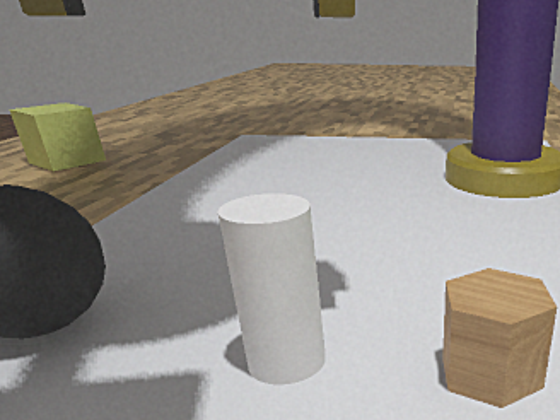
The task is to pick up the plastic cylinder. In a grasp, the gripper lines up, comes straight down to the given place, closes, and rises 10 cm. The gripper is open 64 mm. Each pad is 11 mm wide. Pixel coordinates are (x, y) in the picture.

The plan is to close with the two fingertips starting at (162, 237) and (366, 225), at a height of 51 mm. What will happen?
It's held firmly, and lifts cleanly.
